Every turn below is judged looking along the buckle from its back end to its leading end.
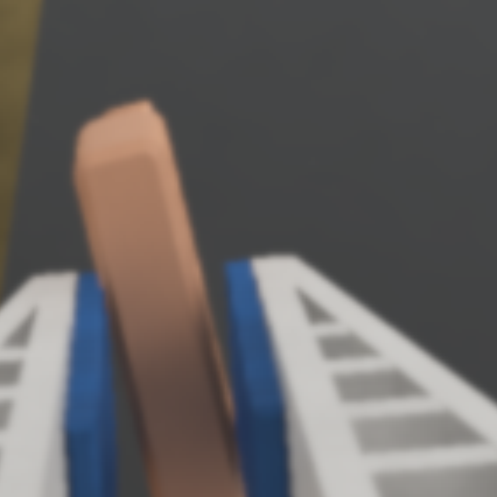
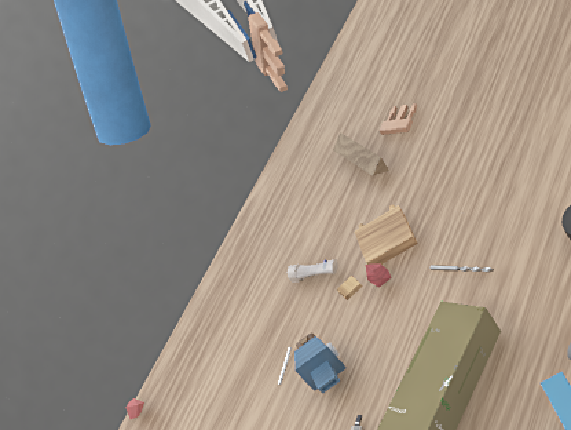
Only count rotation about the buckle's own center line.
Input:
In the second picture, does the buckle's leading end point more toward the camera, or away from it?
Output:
Toward
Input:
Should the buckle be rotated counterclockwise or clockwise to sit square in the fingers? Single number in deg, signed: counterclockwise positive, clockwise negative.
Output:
-10
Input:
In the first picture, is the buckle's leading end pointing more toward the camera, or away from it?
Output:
Away
